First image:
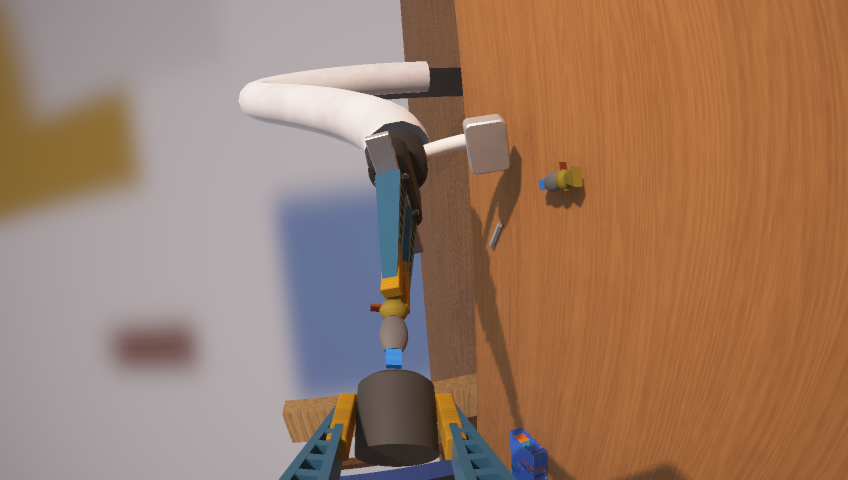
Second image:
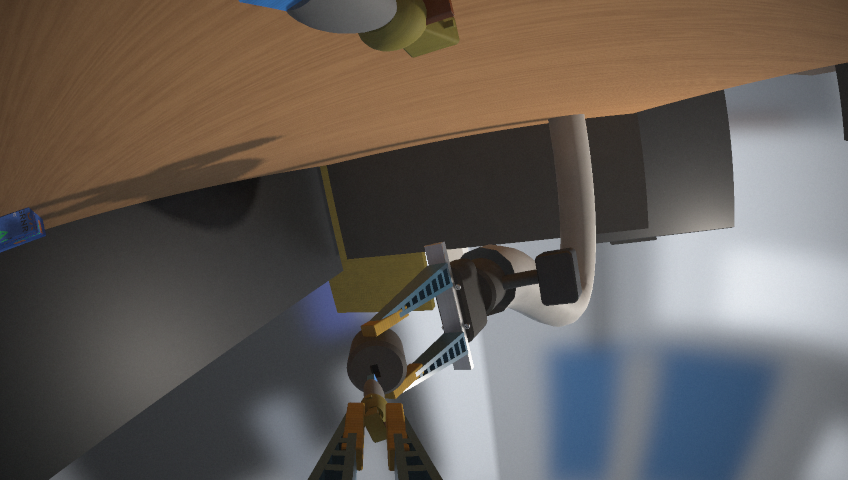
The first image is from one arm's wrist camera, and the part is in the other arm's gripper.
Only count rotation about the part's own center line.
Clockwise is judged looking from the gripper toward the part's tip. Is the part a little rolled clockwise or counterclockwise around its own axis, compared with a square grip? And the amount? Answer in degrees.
counterclockwise, 22°
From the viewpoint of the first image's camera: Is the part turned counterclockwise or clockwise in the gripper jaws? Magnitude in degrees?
clockwise, 22°
